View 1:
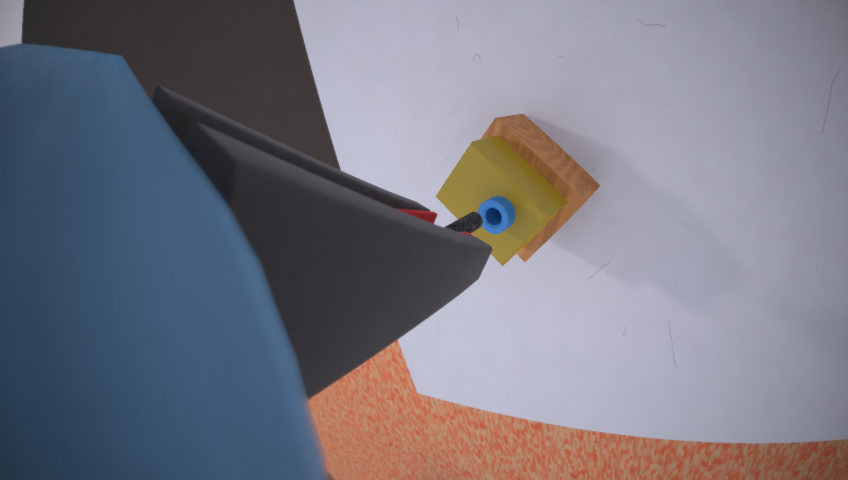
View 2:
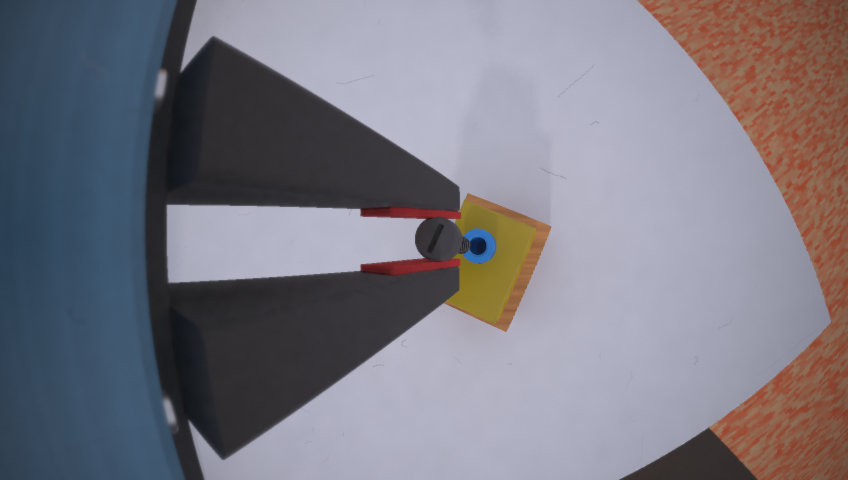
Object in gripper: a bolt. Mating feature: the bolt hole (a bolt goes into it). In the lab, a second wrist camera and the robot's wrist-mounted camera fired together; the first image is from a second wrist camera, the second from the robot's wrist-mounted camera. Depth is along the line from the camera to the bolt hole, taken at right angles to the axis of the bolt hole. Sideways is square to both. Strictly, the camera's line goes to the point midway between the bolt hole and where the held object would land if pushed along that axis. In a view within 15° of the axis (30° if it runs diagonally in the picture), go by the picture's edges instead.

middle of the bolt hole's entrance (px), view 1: x=492, y=217
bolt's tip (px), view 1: x=475, y=220
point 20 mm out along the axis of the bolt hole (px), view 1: x=462, y=236
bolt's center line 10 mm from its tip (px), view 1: x=458, y=229
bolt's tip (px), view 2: x=462, y=245
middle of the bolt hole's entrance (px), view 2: x=477, y=245
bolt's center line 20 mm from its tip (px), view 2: x=447, y=241
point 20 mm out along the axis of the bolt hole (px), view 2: x=466, y=242
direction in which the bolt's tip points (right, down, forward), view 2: [0.31, 0.07, 0.95]
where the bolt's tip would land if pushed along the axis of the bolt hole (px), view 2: x=469, y=247
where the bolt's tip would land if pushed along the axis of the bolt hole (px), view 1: x=493, y=209
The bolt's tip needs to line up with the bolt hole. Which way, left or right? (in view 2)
right
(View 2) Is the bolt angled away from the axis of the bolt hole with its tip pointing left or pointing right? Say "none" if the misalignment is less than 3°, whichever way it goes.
none
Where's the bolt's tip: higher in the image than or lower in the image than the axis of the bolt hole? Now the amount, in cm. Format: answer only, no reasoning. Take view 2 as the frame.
0.04 cm lower
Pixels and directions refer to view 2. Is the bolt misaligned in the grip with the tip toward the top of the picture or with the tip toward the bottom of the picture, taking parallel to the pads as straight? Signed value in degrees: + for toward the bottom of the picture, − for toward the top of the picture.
5.3
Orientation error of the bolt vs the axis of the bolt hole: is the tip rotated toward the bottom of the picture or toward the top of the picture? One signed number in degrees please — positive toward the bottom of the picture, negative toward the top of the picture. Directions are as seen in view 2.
0.0
